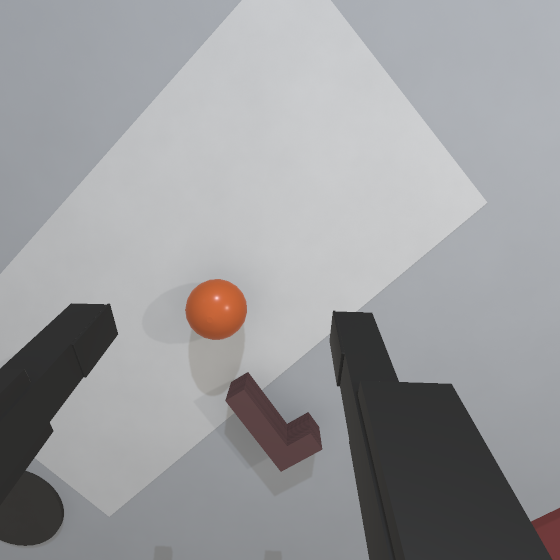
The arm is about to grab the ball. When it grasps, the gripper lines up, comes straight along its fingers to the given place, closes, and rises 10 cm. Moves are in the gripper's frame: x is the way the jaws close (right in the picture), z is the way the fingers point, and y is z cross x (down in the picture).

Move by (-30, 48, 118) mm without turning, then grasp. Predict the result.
It slips out as the fingers close.

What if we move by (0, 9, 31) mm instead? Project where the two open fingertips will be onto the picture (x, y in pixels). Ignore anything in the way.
(148, 296) and (322, 301)

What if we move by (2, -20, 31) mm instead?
(143, 241) and (332, 247)
